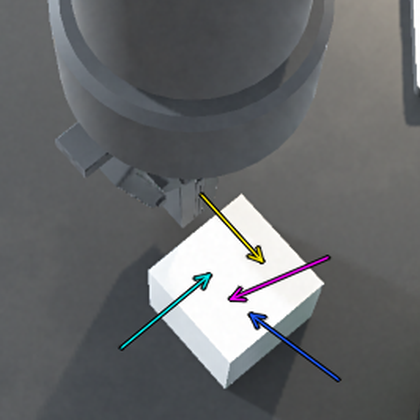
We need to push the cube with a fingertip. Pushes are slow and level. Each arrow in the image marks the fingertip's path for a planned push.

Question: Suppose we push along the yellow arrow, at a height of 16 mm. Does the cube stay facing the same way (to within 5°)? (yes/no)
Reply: no
